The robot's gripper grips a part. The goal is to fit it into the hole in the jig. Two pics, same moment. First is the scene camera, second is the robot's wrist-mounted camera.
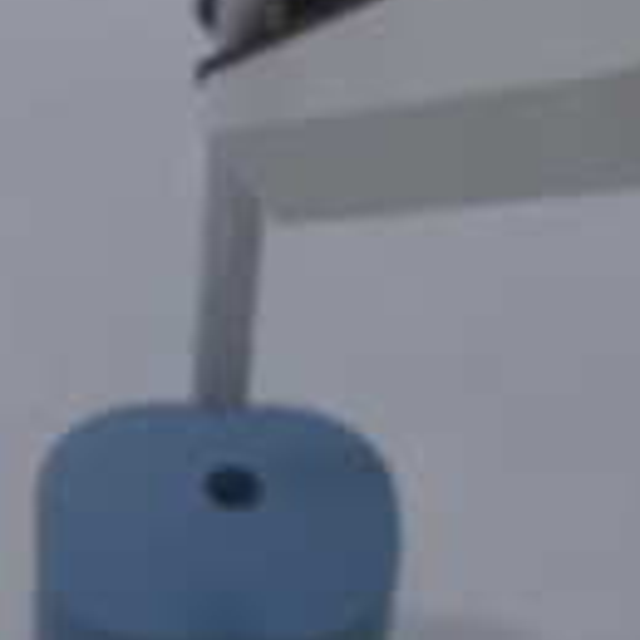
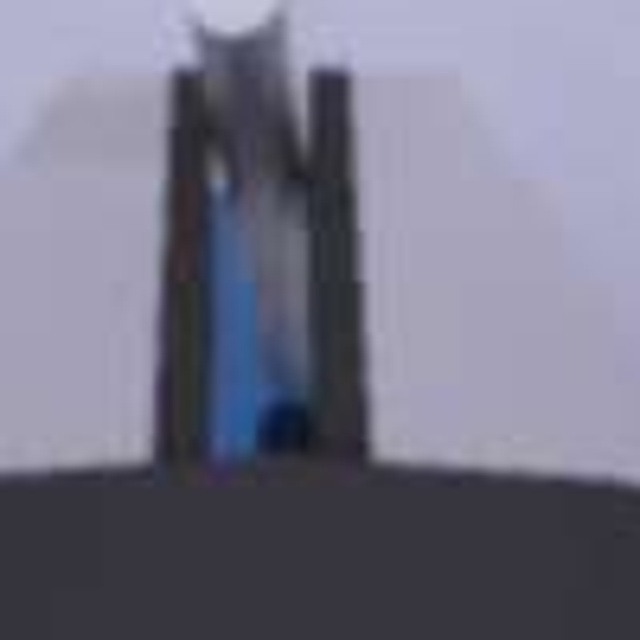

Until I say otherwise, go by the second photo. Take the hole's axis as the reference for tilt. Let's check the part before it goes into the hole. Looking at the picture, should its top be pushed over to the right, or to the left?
Right

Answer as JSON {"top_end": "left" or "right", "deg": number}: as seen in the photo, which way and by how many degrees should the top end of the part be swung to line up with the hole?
{"top_end": "right", "deg": 3}

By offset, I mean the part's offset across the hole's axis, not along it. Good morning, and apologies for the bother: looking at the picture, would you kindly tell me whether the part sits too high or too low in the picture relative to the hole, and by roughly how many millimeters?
Too high, by 1.6 mm

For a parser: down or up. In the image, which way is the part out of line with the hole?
up

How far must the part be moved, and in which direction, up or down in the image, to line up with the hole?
1.6 mm down
